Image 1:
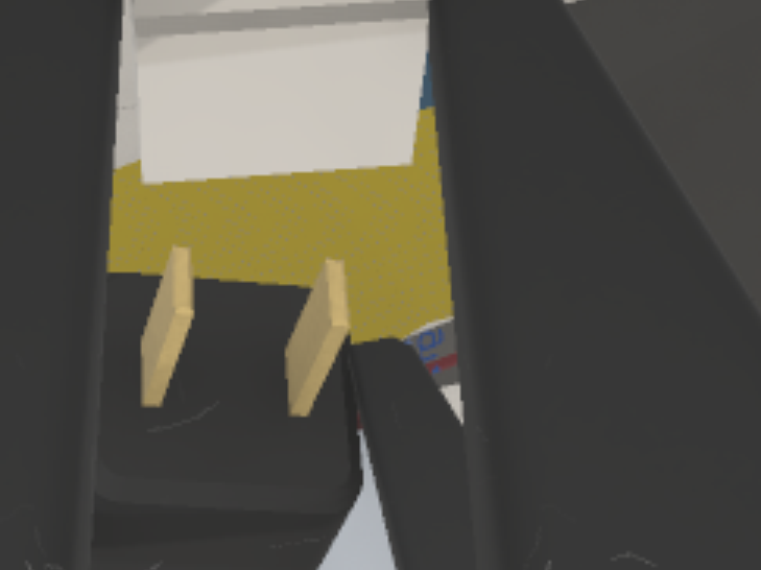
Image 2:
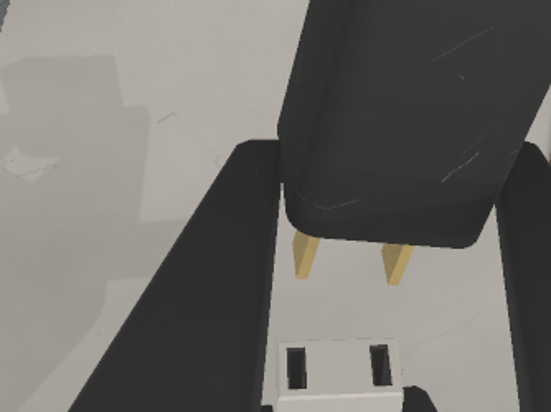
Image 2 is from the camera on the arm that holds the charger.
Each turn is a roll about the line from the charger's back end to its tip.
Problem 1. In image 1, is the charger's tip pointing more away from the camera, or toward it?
Toward
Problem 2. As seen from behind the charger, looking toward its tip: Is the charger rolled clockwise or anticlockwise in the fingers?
Anticlockwise
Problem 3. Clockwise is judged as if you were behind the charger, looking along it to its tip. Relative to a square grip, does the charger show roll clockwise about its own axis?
No
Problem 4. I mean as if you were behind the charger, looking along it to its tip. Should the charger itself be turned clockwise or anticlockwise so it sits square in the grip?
Clockwise
